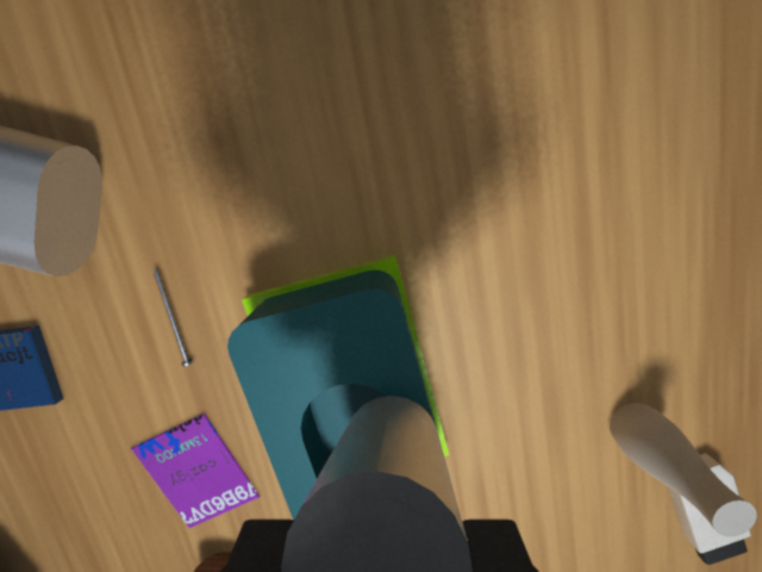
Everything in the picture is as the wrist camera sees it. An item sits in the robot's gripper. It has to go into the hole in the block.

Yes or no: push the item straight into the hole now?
No. Tilt the item's tail end 4° right and 18° to the far side, pivoting on its leading end. Roll it 15° counterclockwise, as seen from its tail end. Shift the item 10.1 mm left. Then guide it straight in.
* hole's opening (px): (358, 450)
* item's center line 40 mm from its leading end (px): (383, 544)
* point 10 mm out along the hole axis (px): (356, 471)
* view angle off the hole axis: 36°
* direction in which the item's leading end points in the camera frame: [0.07, 0.08, 0.99]
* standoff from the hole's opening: 9.4 mm
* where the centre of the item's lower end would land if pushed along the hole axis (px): (390, 449)
